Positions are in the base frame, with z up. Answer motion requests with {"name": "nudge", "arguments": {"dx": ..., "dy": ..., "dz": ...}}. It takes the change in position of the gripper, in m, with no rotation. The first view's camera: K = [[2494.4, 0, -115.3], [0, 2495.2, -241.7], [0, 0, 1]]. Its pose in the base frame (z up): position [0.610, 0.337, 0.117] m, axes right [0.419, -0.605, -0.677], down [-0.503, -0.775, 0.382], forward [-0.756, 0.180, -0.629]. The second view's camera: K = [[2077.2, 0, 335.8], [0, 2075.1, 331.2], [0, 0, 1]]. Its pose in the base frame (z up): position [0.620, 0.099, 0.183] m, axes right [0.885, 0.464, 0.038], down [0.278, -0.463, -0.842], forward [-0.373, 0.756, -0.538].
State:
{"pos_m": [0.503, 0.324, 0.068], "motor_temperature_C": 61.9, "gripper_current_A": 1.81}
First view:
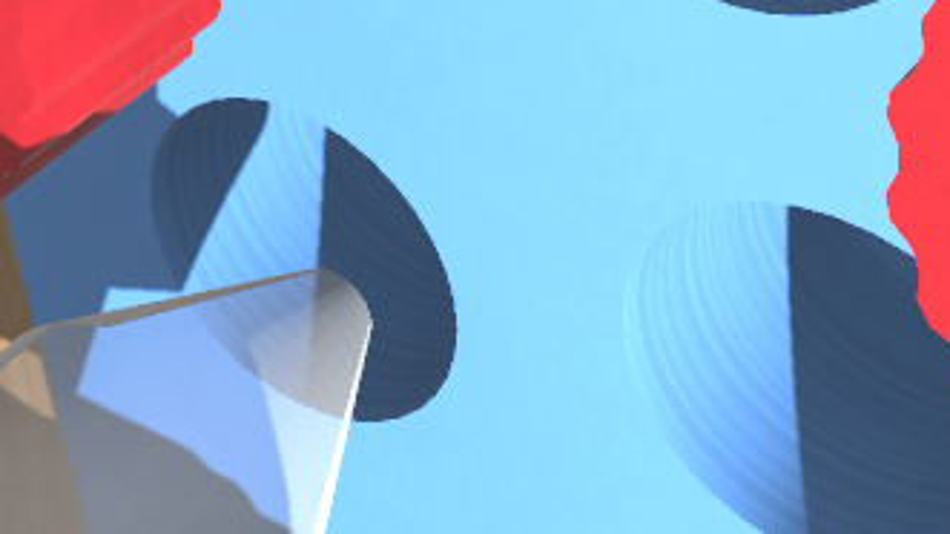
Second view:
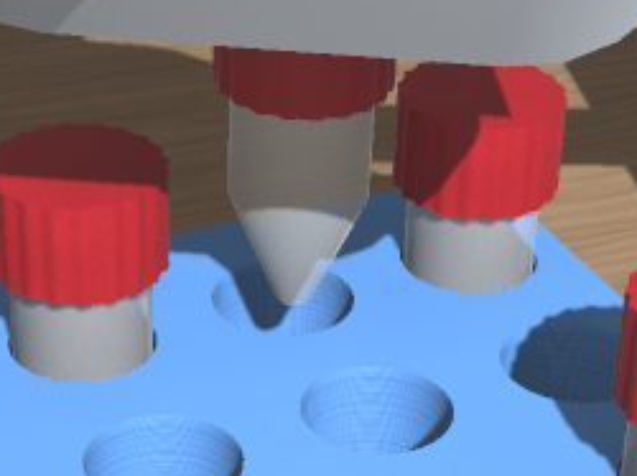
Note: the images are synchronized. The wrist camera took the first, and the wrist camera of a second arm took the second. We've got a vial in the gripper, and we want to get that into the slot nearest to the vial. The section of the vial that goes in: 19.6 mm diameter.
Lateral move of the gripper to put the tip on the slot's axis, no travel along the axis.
{"name": "nudge", "arguments": {"dx": -0.003, "dy": 0.003, "dz": 0.000}}
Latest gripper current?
1.81 A
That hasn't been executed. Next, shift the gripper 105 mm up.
{"name": "nudge", "arguments": {"dx": 0.000, "dy": 0.000, "dz": 0.105}}
